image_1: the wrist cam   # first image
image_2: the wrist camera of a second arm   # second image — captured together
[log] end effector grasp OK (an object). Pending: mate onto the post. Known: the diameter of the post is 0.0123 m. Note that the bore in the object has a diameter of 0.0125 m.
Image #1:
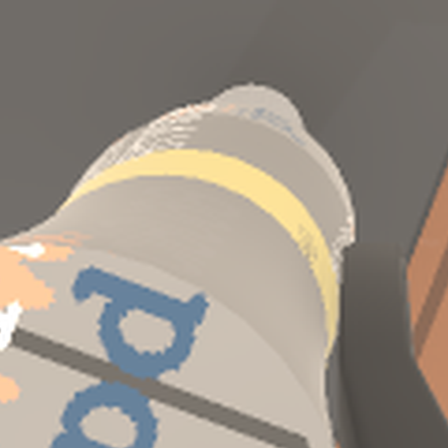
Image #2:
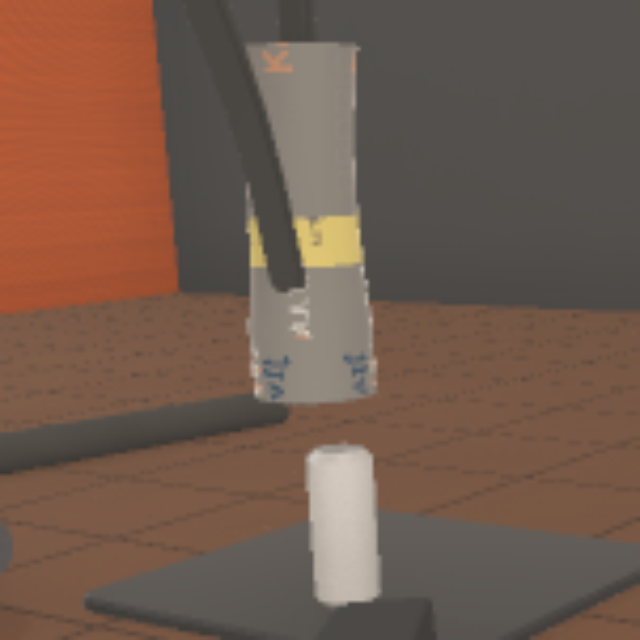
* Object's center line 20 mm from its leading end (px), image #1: (190, 290)
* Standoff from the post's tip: 10.1 mm
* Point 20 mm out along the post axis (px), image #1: (194, 213)
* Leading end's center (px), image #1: (223, 232)
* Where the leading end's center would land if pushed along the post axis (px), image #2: (319, 449)
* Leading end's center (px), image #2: (315, 394)
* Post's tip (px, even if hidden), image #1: (223, 174)
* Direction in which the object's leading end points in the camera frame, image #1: [0.00, -0.06, 1.00]
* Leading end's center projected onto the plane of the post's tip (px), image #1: (235, 211)
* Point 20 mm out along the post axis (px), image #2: (331, 339)
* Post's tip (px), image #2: (338, 448)
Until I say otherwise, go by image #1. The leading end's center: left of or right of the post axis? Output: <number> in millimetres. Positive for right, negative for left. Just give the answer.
1.1
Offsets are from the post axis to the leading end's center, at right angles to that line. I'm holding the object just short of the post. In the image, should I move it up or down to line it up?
up
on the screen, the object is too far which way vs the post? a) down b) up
a
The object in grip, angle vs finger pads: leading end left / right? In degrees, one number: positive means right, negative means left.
-0.1
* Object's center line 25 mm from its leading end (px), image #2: (306, 254)
